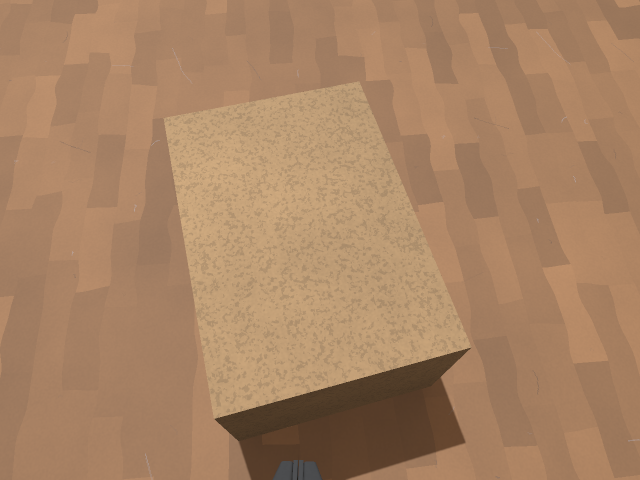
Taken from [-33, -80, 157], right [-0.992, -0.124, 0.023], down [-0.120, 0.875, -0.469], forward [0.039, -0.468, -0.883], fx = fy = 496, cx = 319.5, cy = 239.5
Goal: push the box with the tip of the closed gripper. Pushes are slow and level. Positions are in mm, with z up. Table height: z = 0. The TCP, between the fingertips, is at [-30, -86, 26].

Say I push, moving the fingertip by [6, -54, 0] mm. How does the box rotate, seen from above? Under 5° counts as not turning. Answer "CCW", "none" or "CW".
none

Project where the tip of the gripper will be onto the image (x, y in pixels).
[303, 266]

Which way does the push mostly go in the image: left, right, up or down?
up
